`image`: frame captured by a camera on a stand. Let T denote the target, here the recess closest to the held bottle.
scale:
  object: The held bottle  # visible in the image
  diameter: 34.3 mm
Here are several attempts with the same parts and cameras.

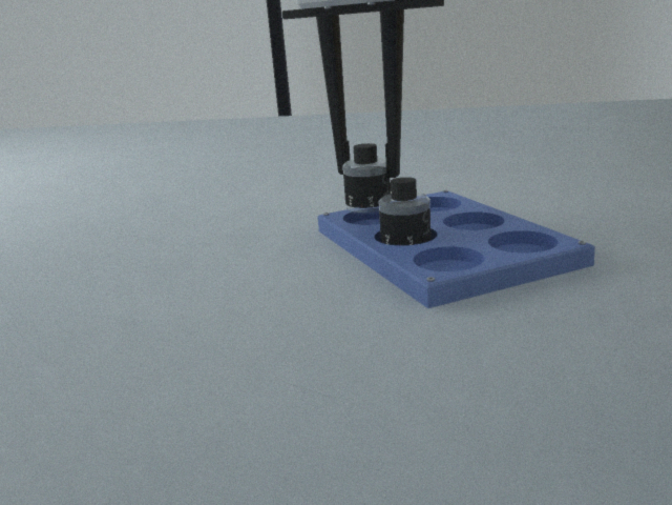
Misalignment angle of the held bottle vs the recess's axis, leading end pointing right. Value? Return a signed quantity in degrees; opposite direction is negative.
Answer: 0
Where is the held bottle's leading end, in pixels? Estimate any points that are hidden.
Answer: (368, 208)
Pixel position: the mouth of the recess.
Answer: (371, 216)
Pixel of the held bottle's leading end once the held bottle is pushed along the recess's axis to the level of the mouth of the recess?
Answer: (369, 217)

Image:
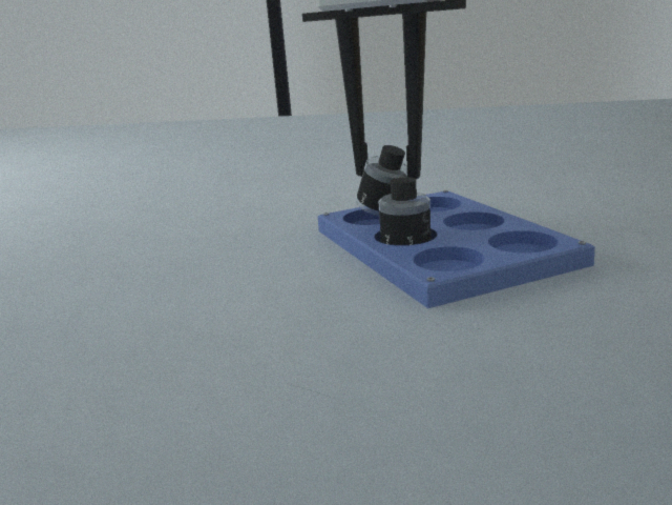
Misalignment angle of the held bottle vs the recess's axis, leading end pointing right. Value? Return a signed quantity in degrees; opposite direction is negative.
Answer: -18
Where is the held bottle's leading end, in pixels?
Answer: (376, 207)
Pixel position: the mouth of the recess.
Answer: (371, 216)
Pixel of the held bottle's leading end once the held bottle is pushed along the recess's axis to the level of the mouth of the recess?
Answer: (377, 214)

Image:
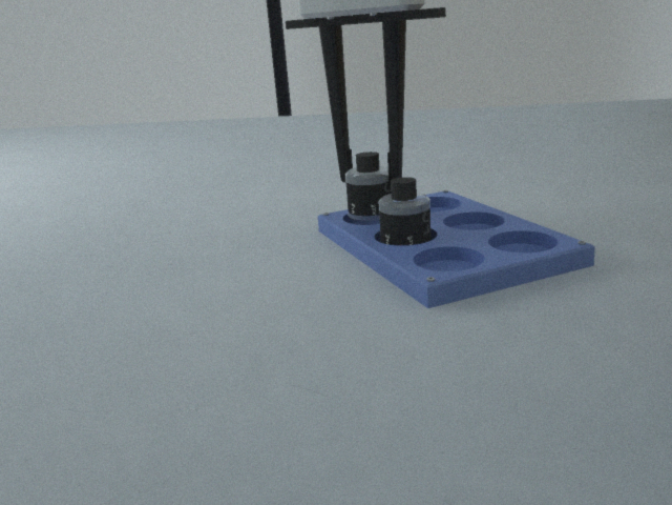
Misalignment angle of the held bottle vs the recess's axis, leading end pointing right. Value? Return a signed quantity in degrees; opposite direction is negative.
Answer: 0
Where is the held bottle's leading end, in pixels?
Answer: (371, 216)
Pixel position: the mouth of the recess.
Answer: (371, 216)
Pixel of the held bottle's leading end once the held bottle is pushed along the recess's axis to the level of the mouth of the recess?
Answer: (371, 216)

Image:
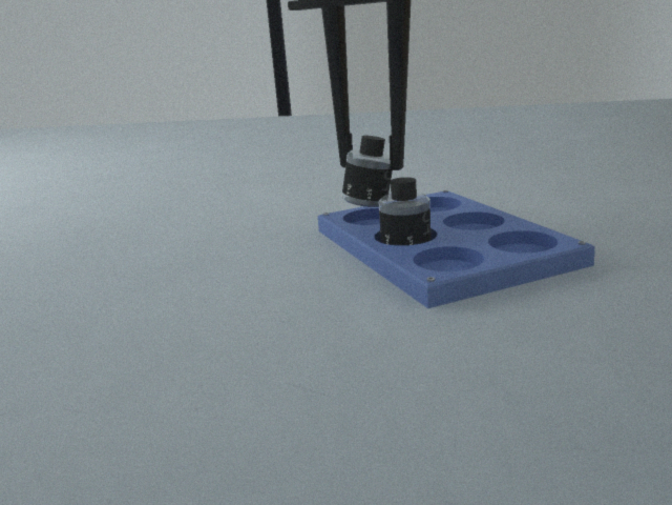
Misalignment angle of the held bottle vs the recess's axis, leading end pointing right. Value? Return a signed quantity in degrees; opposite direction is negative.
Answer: -12
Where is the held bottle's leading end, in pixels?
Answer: (364, 201)
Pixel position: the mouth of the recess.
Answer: (371, 216)
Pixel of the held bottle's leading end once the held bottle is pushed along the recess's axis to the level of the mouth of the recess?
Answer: (365, 219)

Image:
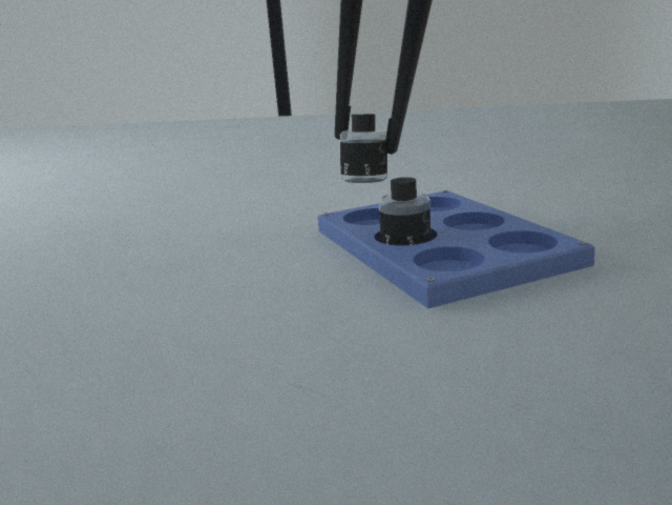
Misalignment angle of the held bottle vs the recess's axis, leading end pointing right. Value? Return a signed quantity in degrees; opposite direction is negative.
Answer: -3
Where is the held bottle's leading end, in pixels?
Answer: (364, 180)
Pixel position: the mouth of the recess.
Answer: (371, 216)
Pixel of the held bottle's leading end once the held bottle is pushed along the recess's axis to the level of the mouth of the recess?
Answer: (366, 218)

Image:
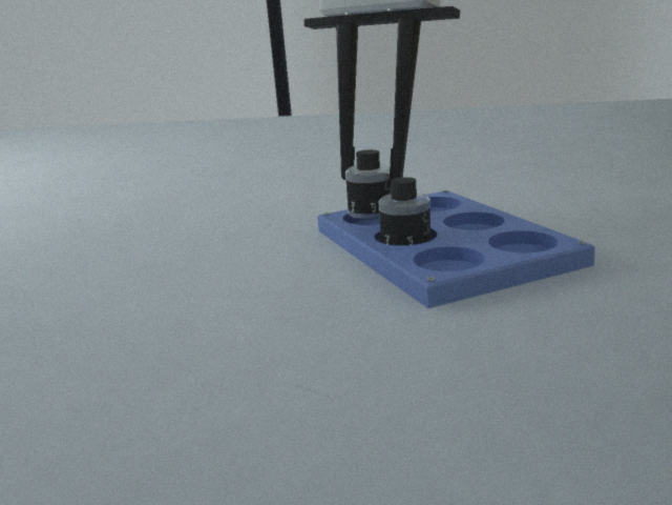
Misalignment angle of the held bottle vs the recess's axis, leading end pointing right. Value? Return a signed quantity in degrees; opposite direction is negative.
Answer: 0
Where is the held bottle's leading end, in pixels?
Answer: (370, 214)
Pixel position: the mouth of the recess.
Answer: (371, 216)
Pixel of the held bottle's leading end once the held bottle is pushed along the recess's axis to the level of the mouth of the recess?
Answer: (371, 216)

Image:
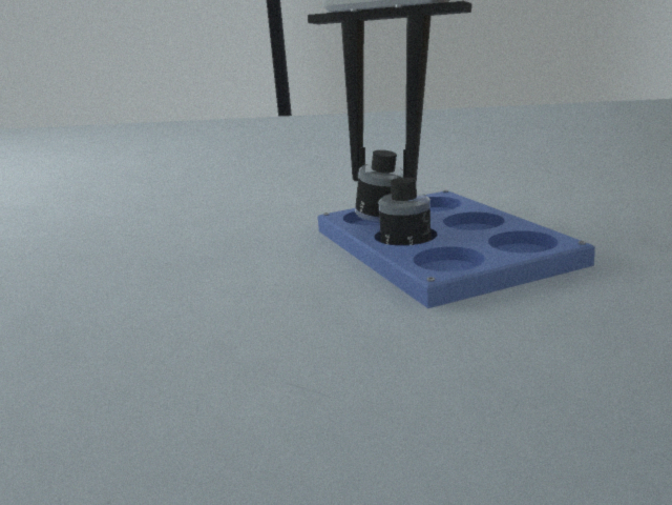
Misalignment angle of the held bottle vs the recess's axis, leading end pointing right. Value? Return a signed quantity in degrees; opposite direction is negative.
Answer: -9
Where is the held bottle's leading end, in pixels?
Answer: (377, 215)
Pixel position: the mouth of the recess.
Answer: (371, 216)
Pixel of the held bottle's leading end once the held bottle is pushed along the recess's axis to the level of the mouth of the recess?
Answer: (378, 220)

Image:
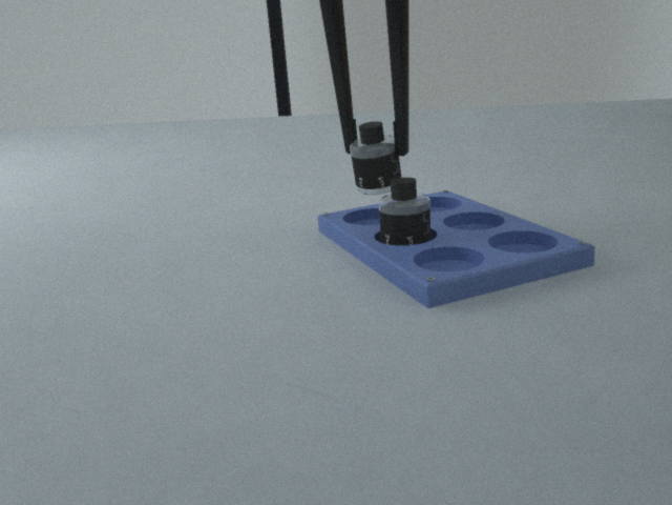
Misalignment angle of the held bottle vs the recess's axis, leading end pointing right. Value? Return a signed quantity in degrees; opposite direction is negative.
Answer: 5
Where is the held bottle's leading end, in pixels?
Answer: (379, 187)
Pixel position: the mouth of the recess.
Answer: (371, 216)
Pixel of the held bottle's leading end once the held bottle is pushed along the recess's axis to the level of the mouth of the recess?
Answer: (381, 216)
